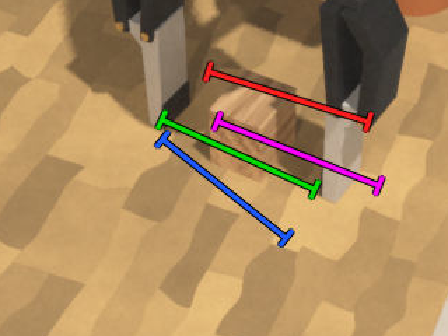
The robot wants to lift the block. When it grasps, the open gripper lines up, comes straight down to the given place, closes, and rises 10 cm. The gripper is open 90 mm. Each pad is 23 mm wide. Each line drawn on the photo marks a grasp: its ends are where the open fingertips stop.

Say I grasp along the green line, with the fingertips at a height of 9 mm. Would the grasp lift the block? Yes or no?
Yes
